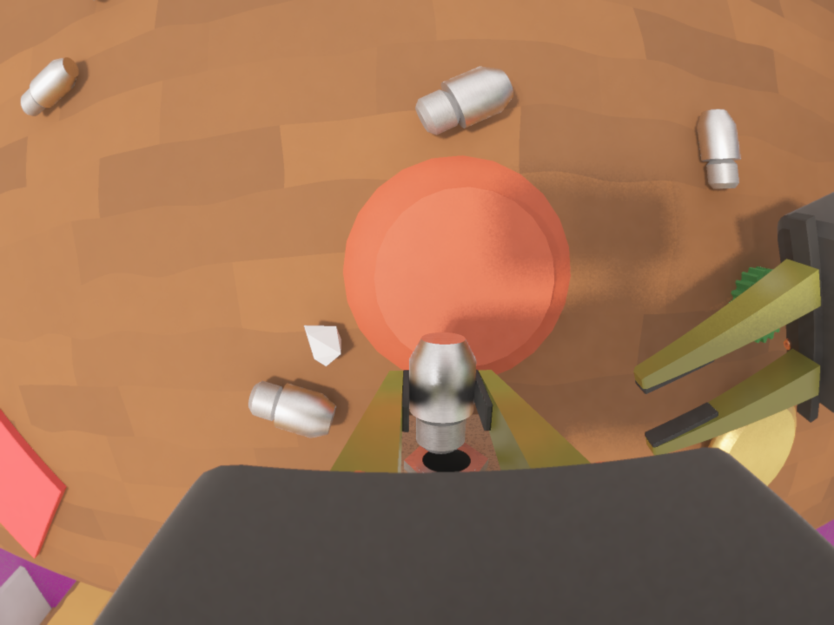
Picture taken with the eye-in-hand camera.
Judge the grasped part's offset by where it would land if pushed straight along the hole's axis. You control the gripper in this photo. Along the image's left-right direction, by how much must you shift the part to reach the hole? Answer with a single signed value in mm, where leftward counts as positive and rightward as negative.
-2 mm
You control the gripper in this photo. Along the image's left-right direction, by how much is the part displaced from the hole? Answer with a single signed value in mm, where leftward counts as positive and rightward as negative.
+2 mm
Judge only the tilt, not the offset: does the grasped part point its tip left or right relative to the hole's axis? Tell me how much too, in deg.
0°
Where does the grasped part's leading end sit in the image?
(440, 445)
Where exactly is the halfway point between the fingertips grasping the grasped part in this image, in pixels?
(440, 380)
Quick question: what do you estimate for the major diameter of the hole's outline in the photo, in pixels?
49 px
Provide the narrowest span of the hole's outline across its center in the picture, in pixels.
26 px
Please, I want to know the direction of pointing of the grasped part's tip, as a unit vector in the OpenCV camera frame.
[0.00, 0.97, 0.23]
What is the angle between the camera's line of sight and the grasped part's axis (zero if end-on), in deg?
60°
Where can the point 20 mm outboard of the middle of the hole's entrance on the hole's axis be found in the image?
(448, 408)
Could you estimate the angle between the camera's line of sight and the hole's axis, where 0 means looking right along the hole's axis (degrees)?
58°
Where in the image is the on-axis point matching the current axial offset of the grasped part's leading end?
(447, 446)
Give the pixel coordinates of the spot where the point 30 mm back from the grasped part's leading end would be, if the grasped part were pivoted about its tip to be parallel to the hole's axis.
(442, 362)
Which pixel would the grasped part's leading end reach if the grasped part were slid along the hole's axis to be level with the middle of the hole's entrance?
(439, 458)
